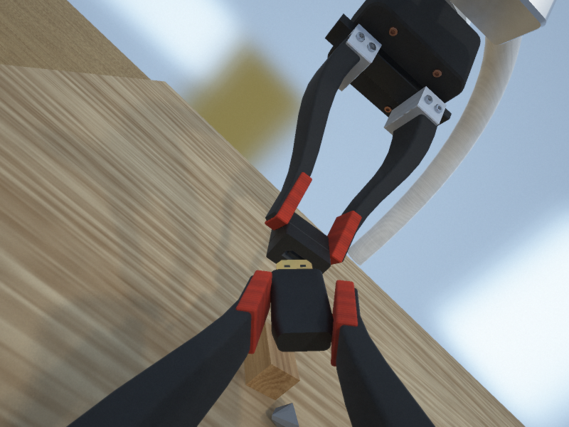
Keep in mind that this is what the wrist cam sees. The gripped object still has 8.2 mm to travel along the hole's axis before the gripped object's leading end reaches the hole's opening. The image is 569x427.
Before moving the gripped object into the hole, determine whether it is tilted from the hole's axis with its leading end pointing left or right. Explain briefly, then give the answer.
Leading end at (293, 264)
30 mm back along its center line: (301, 319)
If it were straight, that would be at (289, 316)
The difference has a component of 11.9 px right
At about 3.08 px/mm, that's 11.9 / 3.08 = 3.9 mm
Its rear end leans asin(3.9 / 30) = 7° that way, so its leading end points left
=> Left

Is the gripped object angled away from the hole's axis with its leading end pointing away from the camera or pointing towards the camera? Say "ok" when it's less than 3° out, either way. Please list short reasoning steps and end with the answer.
Leading end at (293, 264)
30 mm back along its center line: (301, 319)
If it were straight, that would be at (289, 316)
The difference has a component of 2.9 px away from the camera
At about 2.36 px/mm, that's 2.9 / 2.36 = 1.2 mm
Its rear end leans asin(1.2 / 30) = 2° that way, so its leading end points towards the camera
=> ok

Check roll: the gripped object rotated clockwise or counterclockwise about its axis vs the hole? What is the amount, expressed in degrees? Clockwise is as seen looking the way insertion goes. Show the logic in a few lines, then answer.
Across its leading end, its midline runs from (276, 264) to (311, 263)
Matched to the hole, that would run from (279, 255) to (307, 272)
So it's rolled about 36° counterclockwise
=> Counterclockwise, 36°

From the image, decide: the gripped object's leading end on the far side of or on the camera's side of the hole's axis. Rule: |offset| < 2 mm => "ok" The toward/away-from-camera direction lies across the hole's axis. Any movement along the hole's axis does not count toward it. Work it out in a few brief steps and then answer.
Leading end at (293, 264), hole at (298, 260)
Gap along the axis ≈ 8.2 mm
Pushed straight in, it lands at (294, 252)
Its miss has a component of 7.6 px towards the camera
Scale that way ≈ 2.0 px/mm
Offset = 7.6 / 2.0 = 3.8 mm
=> Camera's side

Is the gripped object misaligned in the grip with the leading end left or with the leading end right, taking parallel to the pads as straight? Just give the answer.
Left

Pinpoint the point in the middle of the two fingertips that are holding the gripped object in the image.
(302, 294)

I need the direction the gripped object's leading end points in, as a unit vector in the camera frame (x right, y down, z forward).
[-0.06, -0.48, 0.87]
